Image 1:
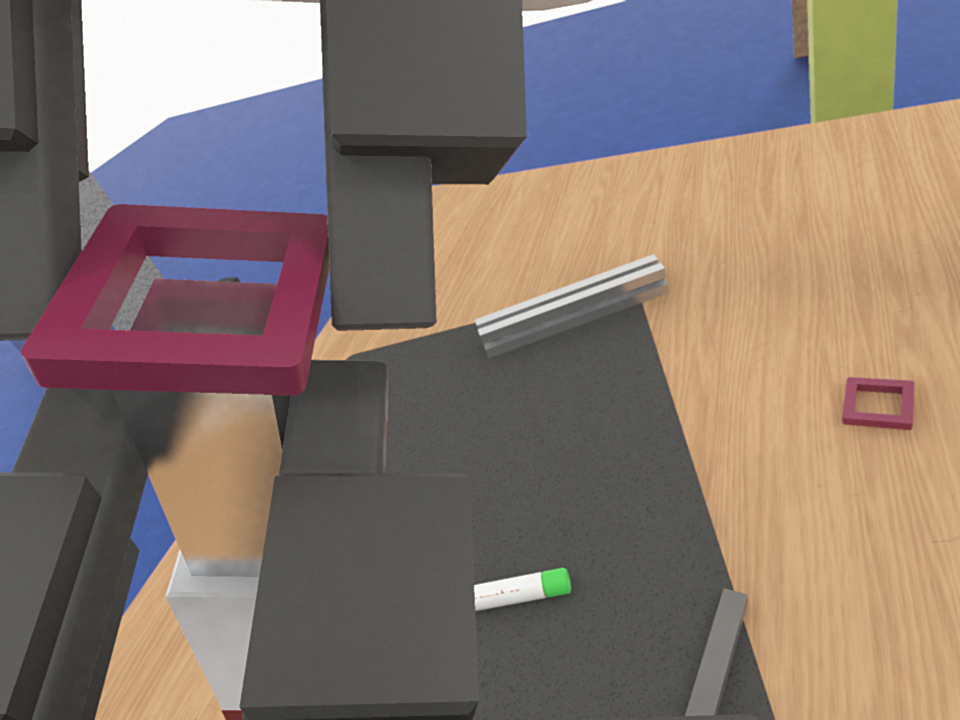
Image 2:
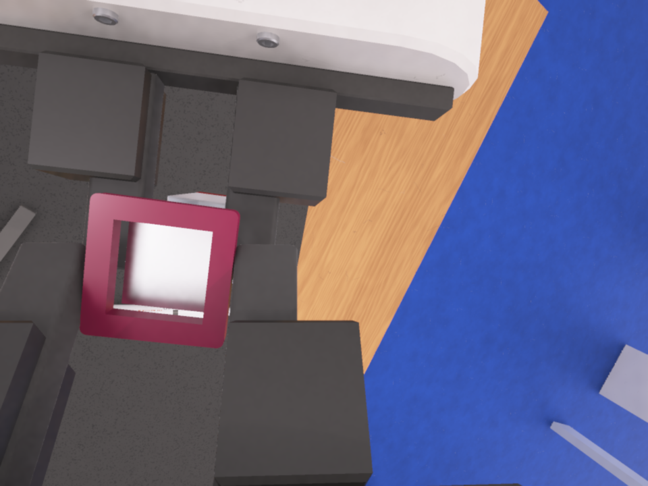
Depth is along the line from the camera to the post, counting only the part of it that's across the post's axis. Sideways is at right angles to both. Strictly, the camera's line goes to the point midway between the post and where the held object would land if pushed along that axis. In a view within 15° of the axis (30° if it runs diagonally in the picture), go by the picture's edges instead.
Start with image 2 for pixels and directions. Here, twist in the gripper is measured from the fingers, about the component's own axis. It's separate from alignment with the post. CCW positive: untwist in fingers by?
+6.8°
